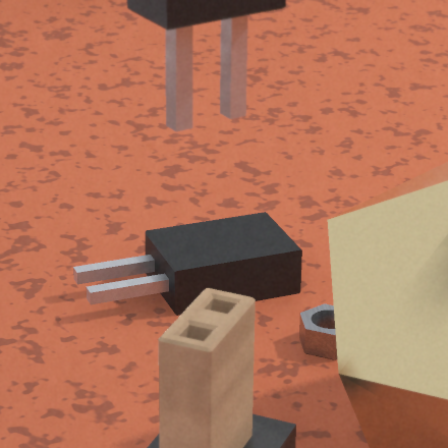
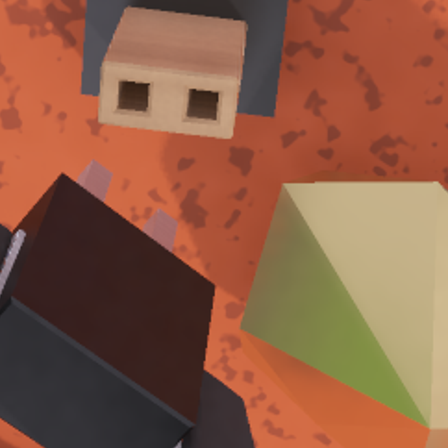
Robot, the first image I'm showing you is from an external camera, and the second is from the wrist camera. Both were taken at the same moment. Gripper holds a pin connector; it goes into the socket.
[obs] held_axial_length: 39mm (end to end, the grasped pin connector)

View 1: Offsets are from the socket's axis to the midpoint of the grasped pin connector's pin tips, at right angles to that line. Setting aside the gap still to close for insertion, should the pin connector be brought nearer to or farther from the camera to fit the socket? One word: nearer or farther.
farther
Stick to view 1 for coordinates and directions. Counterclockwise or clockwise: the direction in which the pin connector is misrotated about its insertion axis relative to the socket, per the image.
clockwise
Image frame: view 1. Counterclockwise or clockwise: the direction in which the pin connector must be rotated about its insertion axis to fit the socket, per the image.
counterclockwise
